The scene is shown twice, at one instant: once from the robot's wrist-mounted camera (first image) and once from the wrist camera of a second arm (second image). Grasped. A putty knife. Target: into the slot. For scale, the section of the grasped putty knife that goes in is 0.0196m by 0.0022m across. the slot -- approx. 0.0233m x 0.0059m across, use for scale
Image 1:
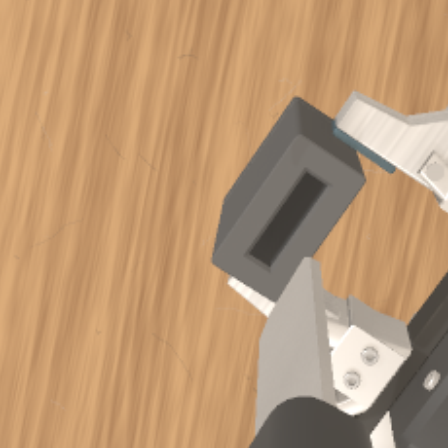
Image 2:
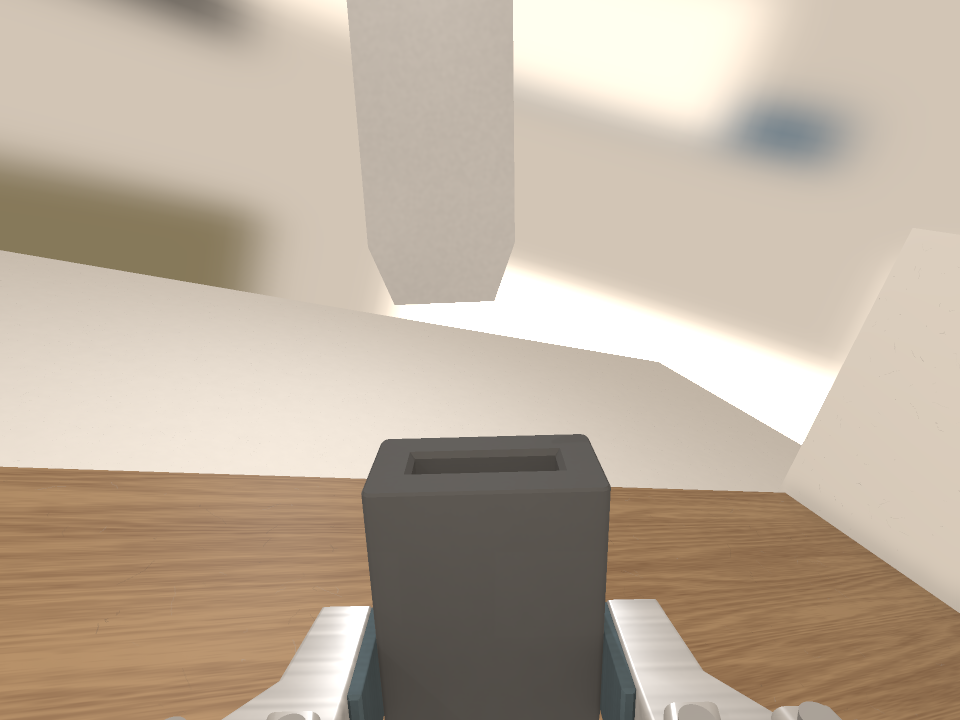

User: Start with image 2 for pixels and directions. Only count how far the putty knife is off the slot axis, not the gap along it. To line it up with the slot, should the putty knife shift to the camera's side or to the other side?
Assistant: the other side
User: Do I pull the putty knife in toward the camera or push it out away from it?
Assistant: Push it out away from the camera, 3.3 mm.
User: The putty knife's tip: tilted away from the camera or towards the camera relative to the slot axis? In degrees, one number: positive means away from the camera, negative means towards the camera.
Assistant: 0
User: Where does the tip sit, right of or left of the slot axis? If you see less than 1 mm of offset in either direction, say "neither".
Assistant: Left
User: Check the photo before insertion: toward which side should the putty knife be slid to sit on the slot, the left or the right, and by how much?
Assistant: The right, 5.1 mm
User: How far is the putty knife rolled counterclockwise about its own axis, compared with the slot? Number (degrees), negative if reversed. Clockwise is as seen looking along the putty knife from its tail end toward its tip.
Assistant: 4
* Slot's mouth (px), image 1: (288, 221)
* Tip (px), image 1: (289, 286)
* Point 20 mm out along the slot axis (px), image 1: (288, 248)
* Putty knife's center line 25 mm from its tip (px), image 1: (290, 335)
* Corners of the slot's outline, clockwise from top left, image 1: (306, 172), (328, 186), (270, 268), (248, 254)
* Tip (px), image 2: (444, 302)
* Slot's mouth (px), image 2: (485, 460)
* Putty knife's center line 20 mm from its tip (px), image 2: (437, 148)
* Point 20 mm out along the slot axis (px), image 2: (481, 339)
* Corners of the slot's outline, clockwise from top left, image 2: (414, 454), (555, 450), (560, 467), (410, 471)
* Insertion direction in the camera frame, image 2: [0.03, 0.96, 0.29]
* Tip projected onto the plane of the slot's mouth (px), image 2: (452, 472)
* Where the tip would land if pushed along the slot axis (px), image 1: (288, 246)
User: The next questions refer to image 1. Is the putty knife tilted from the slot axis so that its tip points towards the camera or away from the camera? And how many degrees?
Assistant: 0°
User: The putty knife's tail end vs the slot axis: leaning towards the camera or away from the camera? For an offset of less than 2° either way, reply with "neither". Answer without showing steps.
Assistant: neither
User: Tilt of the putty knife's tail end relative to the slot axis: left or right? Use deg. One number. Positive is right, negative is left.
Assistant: 0
